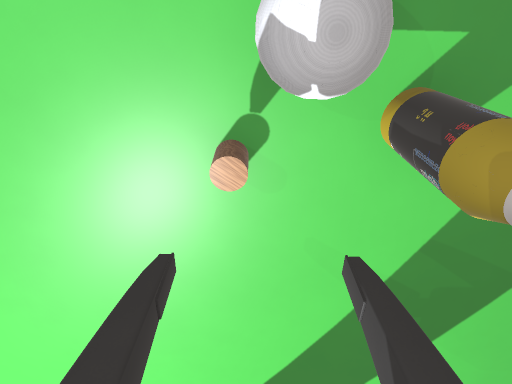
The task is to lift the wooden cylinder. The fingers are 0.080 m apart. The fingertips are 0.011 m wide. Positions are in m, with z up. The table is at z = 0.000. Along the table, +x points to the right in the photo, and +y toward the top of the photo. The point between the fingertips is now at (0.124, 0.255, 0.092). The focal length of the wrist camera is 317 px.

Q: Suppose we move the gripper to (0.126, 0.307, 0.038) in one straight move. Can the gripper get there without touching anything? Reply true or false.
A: true

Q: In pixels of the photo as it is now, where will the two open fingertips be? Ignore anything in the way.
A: (190, 122) and (335, 125)

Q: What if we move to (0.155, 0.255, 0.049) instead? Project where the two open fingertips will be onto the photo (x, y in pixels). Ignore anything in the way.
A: (244, 214) and (378, 216)

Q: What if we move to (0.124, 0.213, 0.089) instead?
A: (185, 319) and (332, 321)

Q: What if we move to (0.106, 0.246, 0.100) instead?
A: (136, 287) and (307, 289)

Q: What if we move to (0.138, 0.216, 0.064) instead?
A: (216, 282) and (346, 283)

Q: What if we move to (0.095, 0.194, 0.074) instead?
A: (147, 320) and (276, 321)

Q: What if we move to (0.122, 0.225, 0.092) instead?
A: (179, 307) and (332, 309)

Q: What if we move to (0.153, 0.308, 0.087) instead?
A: (235, 151) and (428, 155)
